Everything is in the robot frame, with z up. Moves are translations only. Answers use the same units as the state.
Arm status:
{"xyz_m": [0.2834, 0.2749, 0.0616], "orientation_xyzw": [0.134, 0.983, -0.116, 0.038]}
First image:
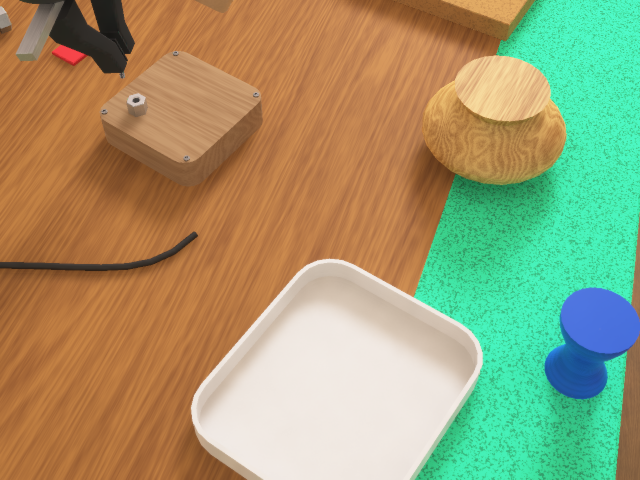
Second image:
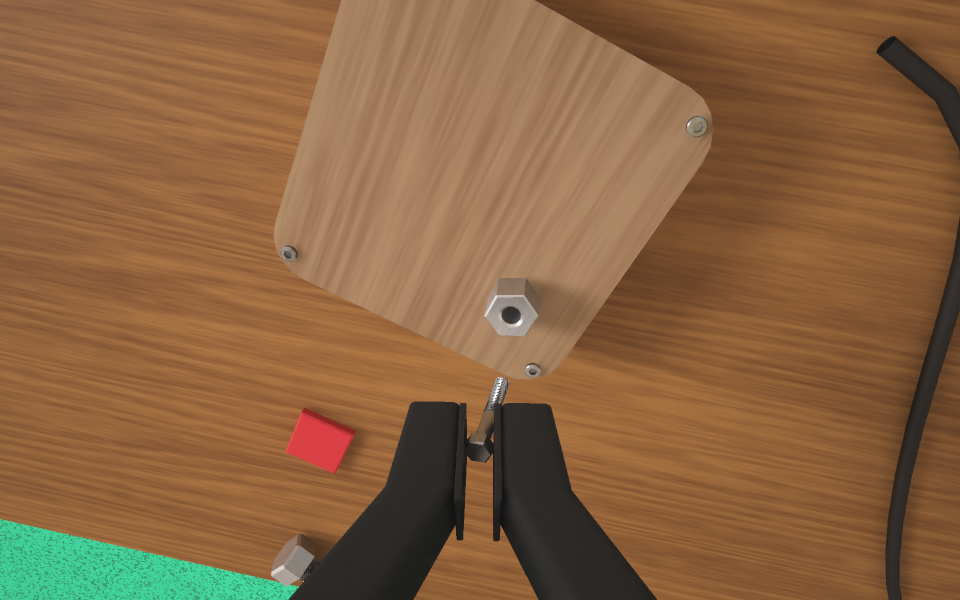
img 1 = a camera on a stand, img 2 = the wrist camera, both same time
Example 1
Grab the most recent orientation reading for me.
[0.134, 0.983, -0.116, 0.038]
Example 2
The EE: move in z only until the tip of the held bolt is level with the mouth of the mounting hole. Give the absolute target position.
[0.2834, 0.2749, 0.0442]
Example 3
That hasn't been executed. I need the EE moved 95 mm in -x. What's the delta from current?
[-0.0950, 0.0000, 0.0000]
